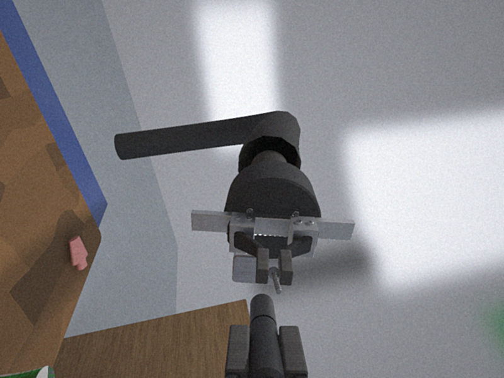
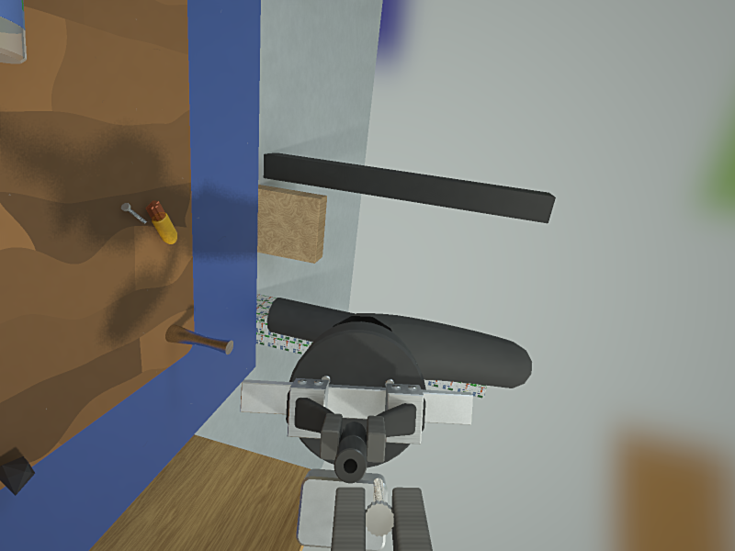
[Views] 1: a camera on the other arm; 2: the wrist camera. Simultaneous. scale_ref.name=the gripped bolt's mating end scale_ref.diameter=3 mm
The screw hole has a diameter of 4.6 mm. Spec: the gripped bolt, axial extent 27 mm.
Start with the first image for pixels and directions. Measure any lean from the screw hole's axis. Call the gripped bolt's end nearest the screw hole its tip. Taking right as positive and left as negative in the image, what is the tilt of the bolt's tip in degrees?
1.6°
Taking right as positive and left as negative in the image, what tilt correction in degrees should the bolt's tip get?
-1.6°
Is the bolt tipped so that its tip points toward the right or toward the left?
Its tip points toward the right.
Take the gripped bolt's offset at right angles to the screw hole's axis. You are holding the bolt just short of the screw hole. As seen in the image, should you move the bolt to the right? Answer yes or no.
No
